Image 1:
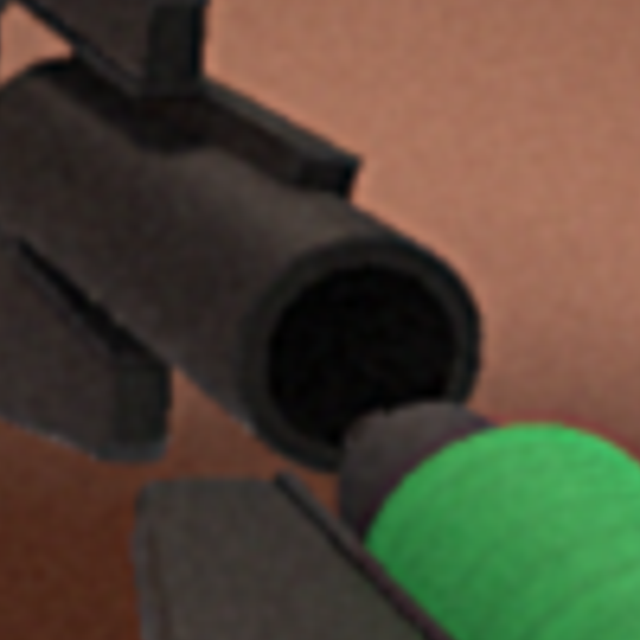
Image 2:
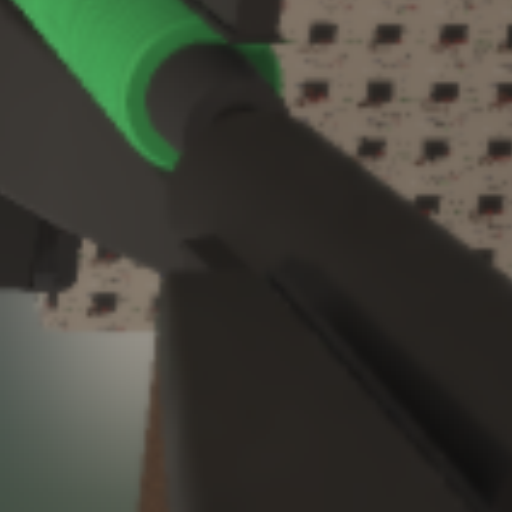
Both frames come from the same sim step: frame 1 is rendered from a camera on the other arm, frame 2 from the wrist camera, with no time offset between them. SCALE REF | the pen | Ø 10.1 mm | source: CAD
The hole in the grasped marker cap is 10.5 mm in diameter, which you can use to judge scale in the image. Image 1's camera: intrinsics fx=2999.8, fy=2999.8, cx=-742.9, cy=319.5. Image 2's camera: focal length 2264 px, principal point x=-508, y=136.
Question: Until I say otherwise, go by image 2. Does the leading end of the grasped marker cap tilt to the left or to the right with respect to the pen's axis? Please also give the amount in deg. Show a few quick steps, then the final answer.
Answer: Leading end at x=251, y=194
30 mm back along its center line: x=407, y=334
If it were straight, that would be at x=387, y=341
The difference has a component of 19.4 px to the right
At about 15.2 px/mm, that's 19.4 / 15.2 = 1.3 mm
Its tail end leans asin(1.3 / 30) = 2° that way, so its leading end points to the left
Answer: 2° left

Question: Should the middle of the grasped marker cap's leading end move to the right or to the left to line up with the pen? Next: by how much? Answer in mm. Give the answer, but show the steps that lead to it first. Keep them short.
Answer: Leading end at x=251, y=194, pen at x=264, y=159
Gap along the axis ≈ 6.0 mm
Pushed straight on, it lands at x=229, y=170
Its miss has a component of 33.5 px to the left
Scale that way ≈ 12.35 px/mm
Offset = 33.5 / 12.35 = 2.7 mm
Answer: 2.7 mm right

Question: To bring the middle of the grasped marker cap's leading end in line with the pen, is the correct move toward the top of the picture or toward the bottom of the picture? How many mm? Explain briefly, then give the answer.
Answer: Leading end at x=251, y=194, pen at x=264, y=159
Gap along the axis ≈ 6.0 mm
Pushed straight on, it lands at x=229, y=170
Its miss has a component of 11.2 px toward the bottom of the picture
Scale that way ≈ 11.85 px/mm
Offset = 11.2 / 11.85 = 0.9 mm
Answer: 0.9 mm up

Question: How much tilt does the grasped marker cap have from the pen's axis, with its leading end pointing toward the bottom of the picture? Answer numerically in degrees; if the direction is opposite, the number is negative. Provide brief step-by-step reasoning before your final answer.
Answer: Leading end at x=251, y=194
30 mm back along its center line: x=407, y=334
If it were straight, that would be at x=387, y=341
The difference has a component of 7.2 px toward the top of the picture
At about 14.25 px/mm, that's 7.2 / 14.25 = 0.5 mm
Its tail end leans asin(0.5 / 30) = 1° that way, so its leading end points toward the bottom of the picture
Answer: +1
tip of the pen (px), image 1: x=375, y=441
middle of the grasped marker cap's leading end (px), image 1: x=360, y=357
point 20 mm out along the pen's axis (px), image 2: x=347, y=244
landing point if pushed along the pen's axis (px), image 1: x=400, y=392
